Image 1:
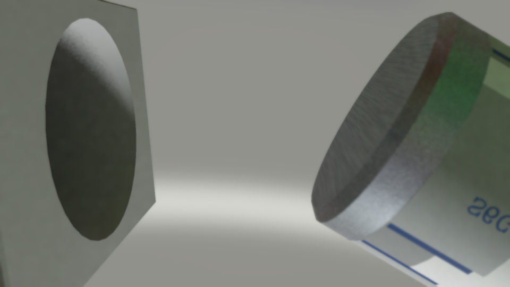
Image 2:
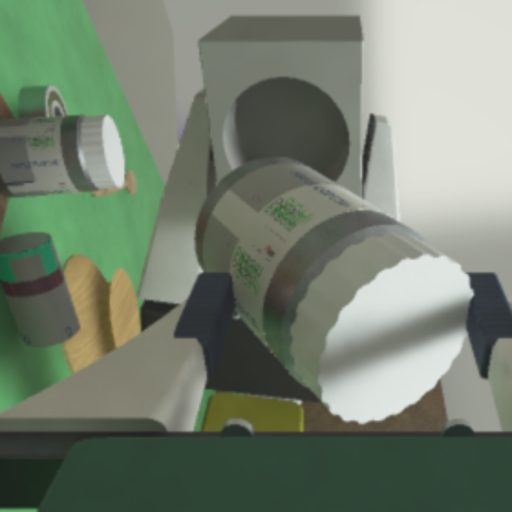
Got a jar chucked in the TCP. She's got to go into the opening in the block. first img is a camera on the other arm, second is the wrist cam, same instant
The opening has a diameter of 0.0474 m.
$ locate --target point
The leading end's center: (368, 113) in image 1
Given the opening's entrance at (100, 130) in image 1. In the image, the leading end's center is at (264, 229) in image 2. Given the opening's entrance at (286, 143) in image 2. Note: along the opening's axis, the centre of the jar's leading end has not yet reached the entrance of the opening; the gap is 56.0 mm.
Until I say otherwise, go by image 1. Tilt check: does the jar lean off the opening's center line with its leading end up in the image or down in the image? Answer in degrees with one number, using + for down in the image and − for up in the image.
-33.0
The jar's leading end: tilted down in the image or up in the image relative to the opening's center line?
Up
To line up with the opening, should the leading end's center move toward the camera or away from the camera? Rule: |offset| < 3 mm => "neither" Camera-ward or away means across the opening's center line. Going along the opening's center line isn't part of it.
Away
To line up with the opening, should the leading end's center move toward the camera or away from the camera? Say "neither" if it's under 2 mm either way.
Away
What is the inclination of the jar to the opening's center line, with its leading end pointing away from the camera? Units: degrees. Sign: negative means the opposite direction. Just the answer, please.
-4.4
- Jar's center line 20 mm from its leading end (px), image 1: (457, 166)
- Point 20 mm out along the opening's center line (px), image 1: (191, 126)
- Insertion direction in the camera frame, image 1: [-1.00, 0.04, 0.08]
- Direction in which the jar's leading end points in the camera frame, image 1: [-0.86, -0.51, -0.03]
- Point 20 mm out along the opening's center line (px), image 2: (281, 161)
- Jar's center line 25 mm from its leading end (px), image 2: (305, 263)
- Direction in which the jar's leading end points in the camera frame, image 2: [-0.55, -0.47, 0.69]
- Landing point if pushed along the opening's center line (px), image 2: (281, 165)
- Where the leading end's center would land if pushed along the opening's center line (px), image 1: (83, 125)
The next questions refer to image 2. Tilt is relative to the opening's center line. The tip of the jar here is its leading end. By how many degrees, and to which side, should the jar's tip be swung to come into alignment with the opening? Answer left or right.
31.7 degrees, right
